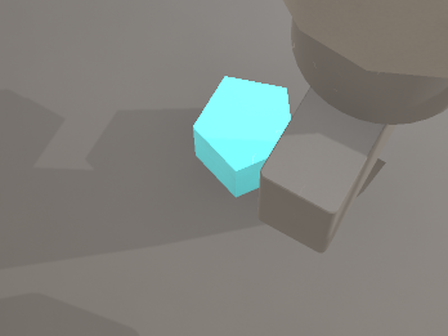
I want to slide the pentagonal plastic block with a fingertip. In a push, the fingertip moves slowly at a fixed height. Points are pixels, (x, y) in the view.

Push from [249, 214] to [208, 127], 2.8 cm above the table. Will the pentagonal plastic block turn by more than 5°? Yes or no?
Yes
